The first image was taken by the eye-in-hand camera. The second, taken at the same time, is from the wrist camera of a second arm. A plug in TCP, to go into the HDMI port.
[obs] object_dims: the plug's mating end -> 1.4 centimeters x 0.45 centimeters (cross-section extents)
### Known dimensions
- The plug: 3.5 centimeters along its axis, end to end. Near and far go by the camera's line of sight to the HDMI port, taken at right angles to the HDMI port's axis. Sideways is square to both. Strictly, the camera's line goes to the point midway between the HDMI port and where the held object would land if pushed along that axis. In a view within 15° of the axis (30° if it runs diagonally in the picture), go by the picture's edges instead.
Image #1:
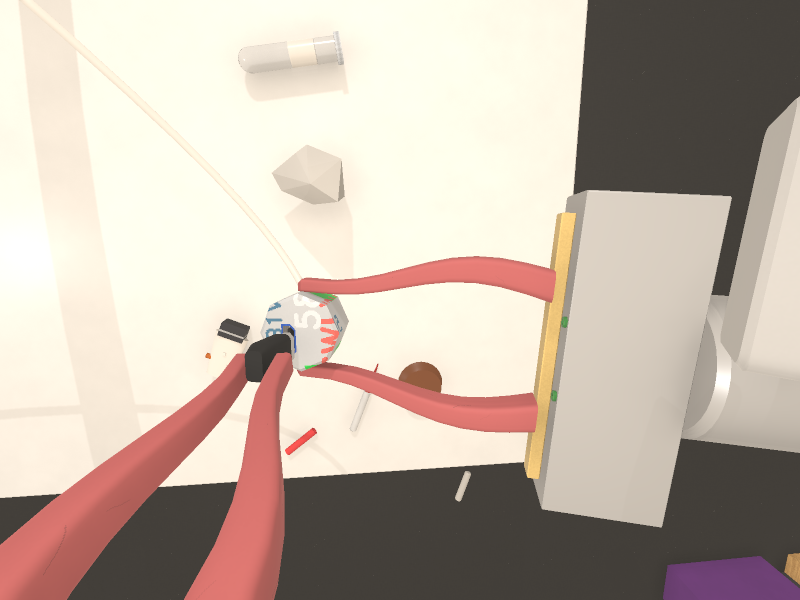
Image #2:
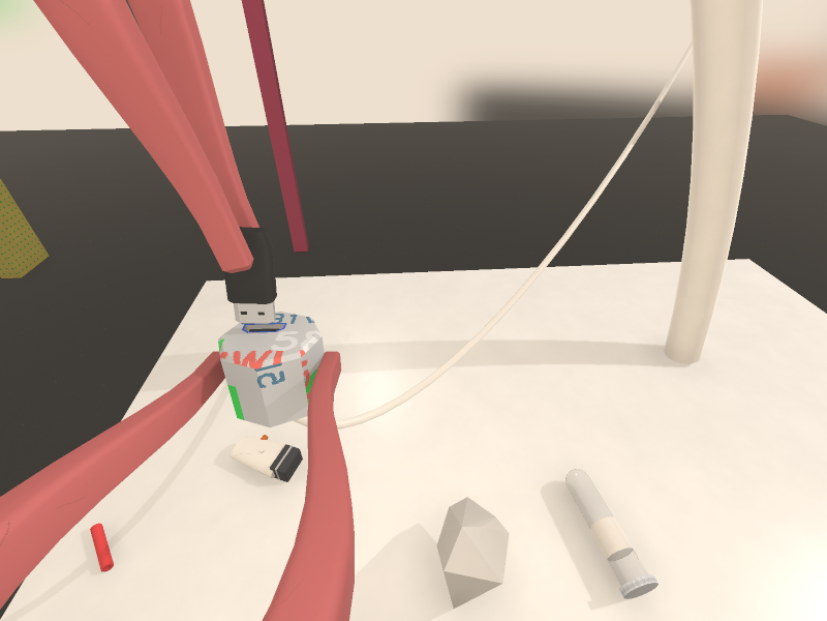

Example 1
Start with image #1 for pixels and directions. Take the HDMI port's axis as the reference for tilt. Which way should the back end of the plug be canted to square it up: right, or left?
It should be canted right.

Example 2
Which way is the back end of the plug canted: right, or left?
It's canted left.

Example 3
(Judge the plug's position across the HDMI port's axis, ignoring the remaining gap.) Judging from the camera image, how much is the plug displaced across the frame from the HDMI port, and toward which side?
2 mm toward the right

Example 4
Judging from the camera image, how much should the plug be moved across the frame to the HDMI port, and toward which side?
2 mm toward the left

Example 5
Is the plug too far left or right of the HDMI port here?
right

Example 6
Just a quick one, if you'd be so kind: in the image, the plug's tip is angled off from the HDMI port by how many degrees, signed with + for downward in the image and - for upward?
+4°

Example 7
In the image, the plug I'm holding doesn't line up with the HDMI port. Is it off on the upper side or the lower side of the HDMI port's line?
lower

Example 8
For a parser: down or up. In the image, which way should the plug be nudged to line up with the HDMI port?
up
